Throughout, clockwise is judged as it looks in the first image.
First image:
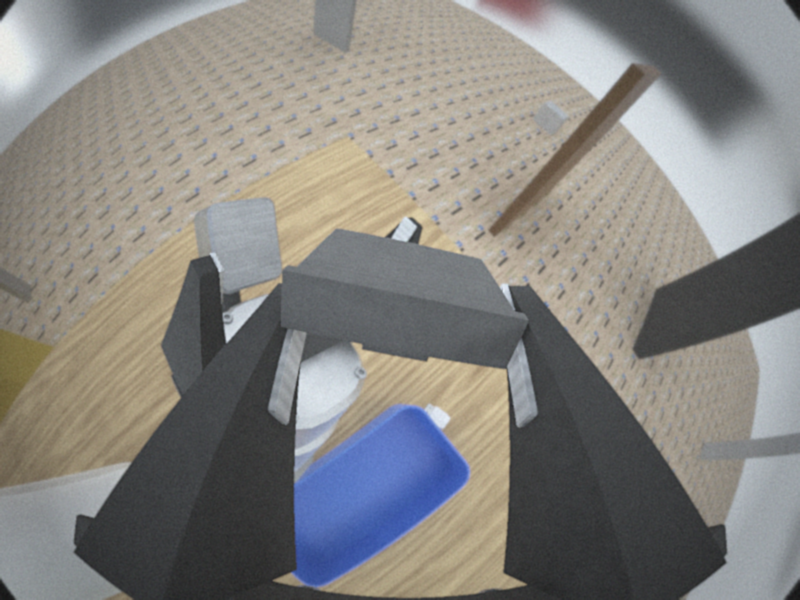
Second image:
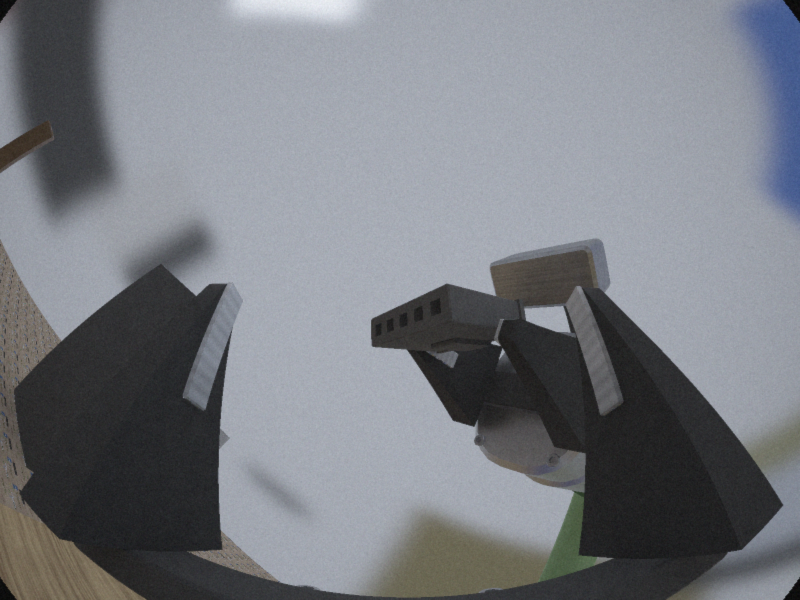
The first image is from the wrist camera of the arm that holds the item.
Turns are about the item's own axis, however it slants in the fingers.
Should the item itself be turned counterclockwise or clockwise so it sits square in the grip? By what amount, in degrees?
12° counterclockwise
